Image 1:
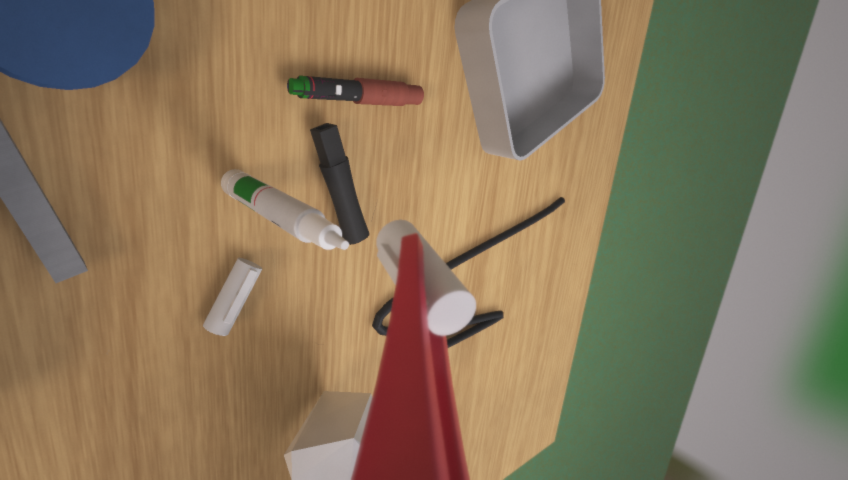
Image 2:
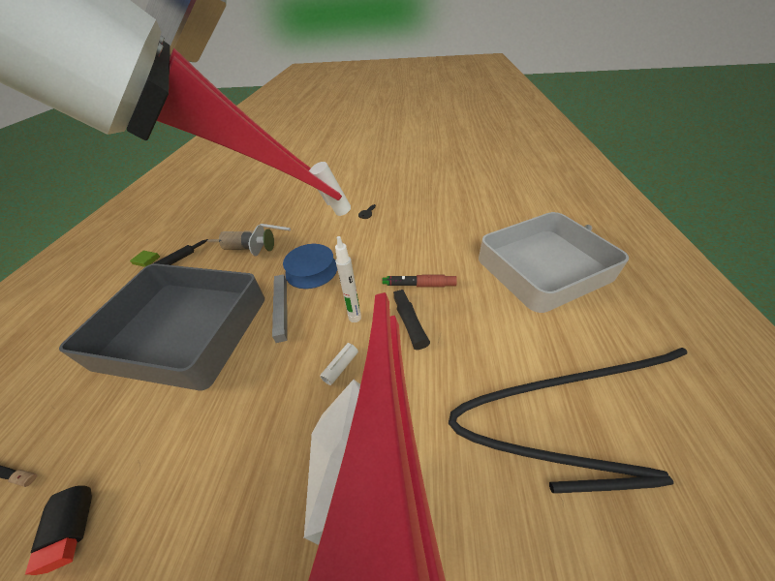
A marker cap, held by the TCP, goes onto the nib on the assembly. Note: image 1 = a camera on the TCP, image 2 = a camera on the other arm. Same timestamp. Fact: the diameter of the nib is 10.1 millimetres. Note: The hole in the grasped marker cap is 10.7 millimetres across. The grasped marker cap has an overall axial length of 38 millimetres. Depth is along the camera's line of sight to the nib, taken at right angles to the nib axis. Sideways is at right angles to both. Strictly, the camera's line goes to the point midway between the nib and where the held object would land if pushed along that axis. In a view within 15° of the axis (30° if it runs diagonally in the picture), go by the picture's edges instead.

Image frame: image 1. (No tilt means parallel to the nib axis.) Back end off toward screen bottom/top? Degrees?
Toward screen bottom, 17°
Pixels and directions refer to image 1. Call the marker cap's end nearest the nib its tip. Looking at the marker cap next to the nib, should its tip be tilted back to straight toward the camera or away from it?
Its tip should be tilted back toward the camera.
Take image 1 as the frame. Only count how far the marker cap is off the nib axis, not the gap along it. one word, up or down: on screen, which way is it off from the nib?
up
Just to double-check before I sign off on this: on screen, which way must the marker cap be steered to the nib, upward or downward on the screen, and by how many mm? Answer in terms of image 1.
Downward, 9.6 mm
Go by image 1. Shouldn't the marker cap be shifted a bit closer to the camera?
Yes
